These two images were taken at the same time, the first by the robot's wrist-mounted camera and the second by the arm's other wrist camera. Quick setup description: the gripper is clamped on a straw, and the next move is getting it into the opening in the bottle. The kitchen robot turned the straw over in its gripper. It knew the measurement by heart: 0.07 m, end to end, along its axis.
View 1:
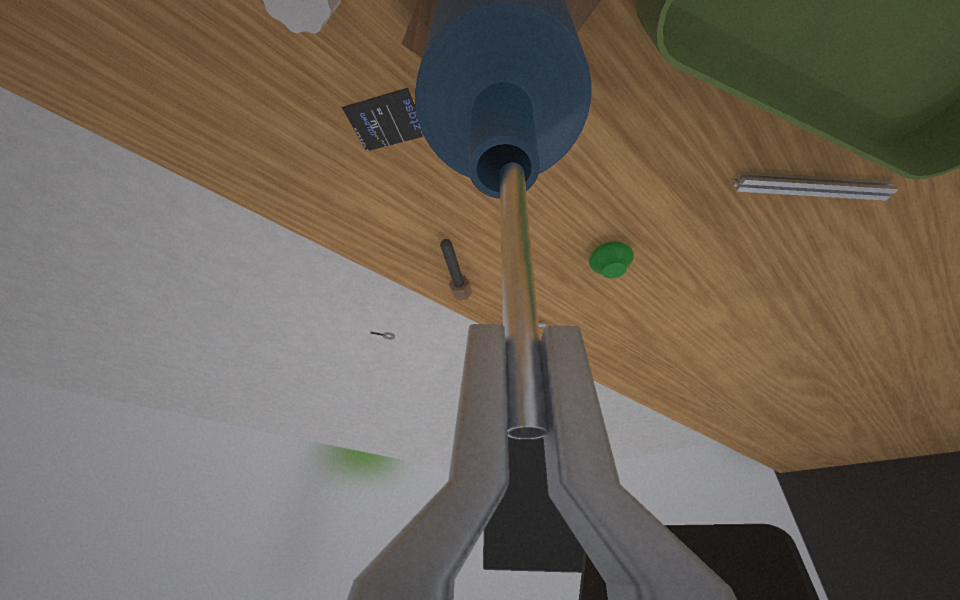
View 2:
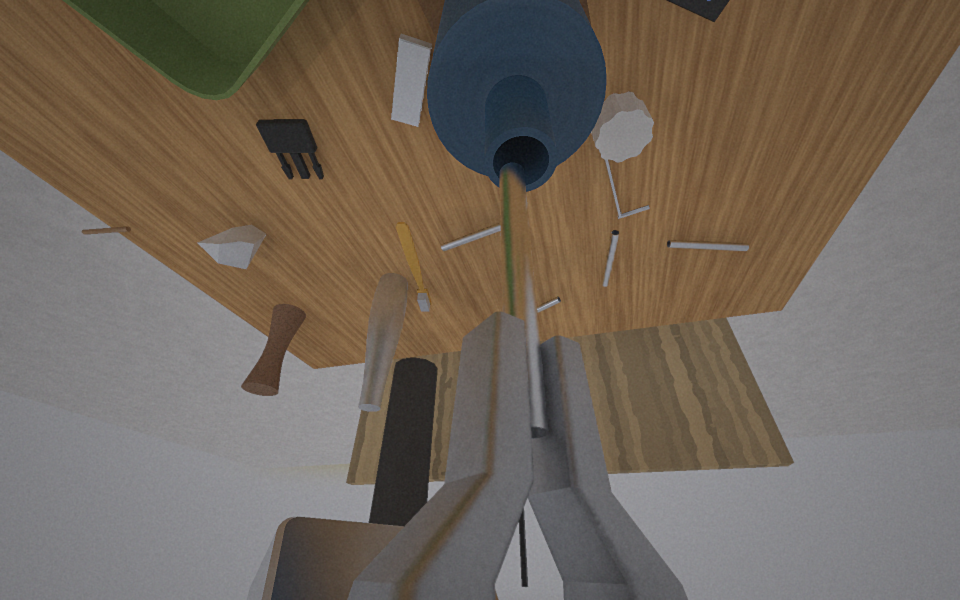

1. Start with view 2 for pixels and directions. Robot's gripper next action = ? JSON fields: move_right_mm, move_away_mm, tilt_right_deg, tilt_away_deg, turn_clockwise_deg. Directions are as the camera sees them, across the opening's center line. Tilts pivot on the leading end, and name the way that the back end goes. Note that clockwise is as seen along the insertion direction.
{"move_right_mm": 2.7, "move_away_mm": -0.1, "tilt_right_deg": 0, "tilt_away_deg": 0, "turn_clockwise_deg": 0}
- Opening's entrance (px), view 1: [503, 169]
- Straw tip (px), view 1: [511, 173]
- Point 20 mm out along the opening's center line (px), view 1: [505, 216]
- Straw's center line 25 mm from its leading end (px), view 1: [515, 237]
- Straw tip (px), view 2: [511, 173]
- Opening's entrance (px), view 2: [520, 162]
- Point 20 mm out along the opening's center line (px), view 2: [525, 208]
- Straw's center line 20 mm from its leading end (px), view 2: [514, 222]
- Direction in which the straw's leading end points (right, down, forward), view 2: [0.02, -0.80, 0.59]
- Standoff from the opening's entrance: 4.6 mm
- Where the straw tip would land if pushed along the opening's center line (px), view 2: [511, 164]
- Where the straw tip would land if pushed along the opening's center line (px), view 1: [511, 164]
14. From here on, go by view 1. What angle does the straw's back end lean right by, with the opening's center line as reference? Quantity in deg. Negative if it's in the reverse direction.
0
